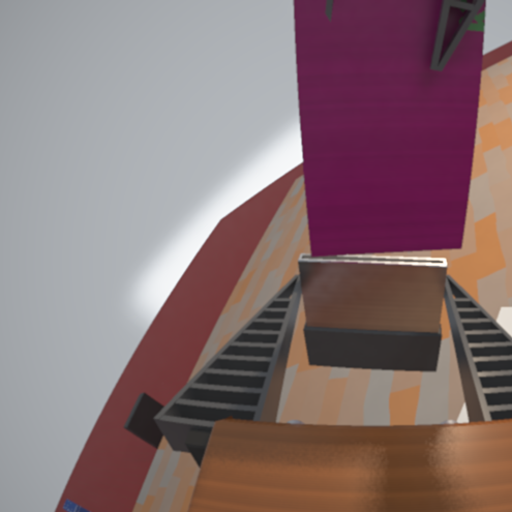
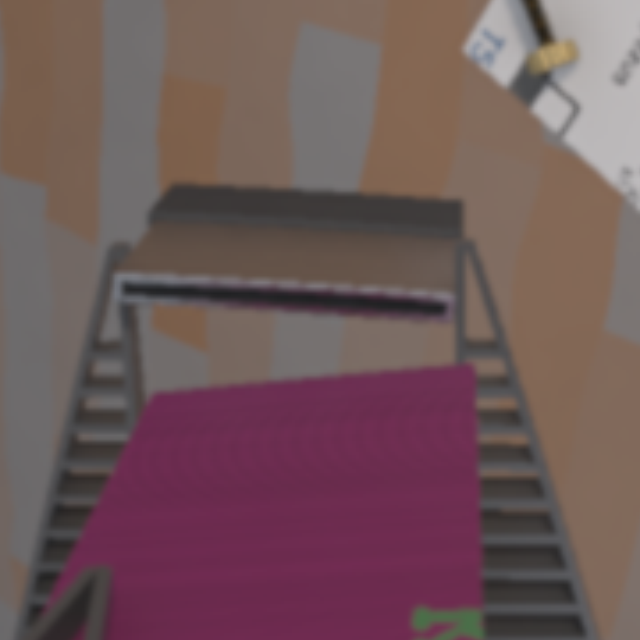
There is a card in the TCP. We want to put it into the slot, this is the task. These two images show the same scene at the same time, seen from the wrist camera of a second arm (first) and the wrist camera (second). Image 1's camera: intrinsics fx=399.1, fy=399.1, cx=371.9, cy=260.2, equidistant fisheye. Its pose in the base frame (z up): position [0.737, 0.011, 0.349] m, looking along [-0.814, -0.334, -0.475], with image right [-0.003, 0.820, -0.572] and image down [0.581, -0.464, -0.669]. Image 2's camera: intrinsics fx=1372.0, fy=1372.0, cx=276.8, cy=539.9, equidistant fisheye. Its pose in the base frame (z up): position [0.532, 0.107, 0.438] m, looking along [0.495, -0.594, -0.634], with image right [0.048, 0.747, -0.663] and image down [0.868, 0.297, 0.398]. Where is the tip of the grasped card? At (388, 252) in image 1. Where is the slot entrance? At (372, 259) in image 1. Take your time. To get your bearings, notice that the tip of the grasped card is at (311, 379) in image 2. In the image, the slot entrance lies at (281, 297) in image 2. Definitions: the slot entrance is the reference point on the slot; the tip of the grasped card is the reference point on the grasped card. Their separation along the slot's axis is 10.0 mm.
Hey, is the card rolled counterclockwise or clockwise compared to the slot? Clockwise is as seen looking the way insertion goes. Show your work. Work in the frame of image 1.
Across its tip, its midline runs from (315, 256) to (457, 248)
Matched to the slot, that would run from (316, 249) to (460, 255)
So it's rolled about 10° counterclockwise
Answer: Counterclockwise
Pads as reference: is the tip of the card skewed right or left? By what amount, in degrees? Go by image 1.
8° right
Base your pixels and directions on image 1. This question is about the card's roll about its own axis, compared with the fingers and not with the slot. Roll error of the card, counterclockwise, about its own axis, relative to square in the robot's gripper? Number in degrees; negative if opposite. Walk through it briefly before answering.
Across its tip, its midline runs from (315, 256) to (457, 248)
Square in the fingers, that would run from (316, 249) to (460, 255)
So it's rolled about 10° counterclockwise
Answer: 10
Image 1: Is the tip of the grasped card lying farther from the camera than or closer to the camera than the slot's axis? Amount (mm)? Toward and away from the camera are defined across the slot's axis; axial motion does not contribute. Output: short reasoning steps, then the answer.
Image 1: tip at (388, 252), slot at (372, 259)
Image 2: tip at (311, 379), slot at (281, 297)
Let g be the gap along the axis, d the offset away from image 1's camera, and s the offset to the right in image 1
s ≈ 5.8 mm
In image 1 it looks 2.3 mm out along the axis: 0.83 g + 0.55 d - 0.01 s = 2.3
In image 2 it looks 10.7 mm out along the axis: 0.33 g - 0.88 d - 0.34 s = 10.7
Solving: g = 9.9 mm, d = -10.7 mm
Answer: 10.7 mm closer
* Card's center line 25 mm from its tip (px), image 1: (389, 187)
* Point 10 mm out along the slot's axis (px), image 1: (372, 237)
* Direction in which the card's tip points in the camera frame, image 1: [0.00, 0.82, 0.57]
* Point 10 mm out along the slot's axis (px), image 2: (274, 317)
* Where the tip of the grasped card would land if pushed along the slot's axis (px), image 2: (317, 357)
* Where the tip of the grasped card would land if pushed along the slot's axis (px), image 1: (387, 275)
